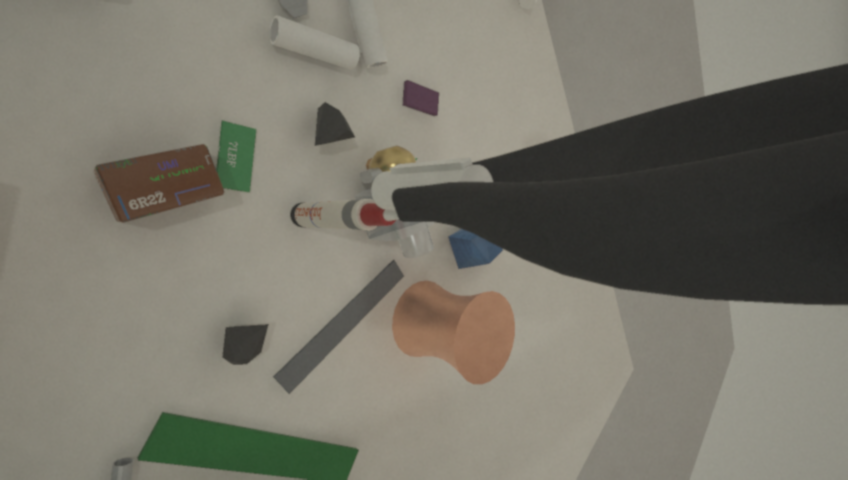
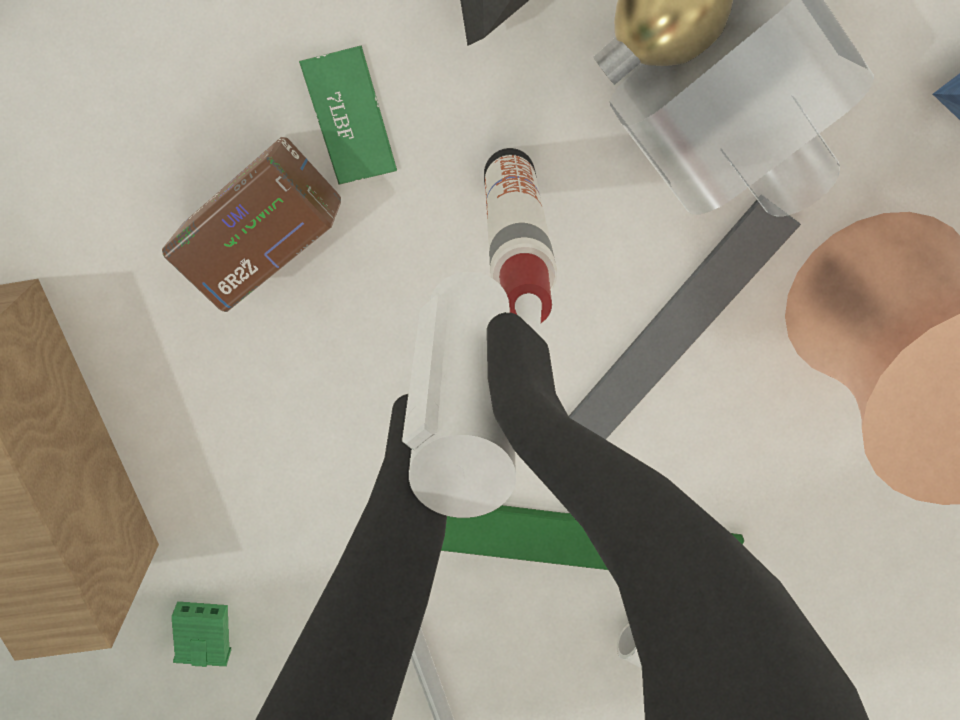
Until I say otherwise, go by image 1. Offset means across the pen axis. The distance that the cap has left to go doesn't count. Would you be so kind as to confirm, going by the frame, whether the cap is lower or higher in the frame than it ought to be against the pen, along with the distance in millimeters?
Higher, 11 mm
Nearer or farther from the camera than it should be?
nearer
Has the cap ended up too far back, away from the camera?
No
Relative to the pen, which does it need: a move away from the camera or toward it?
away
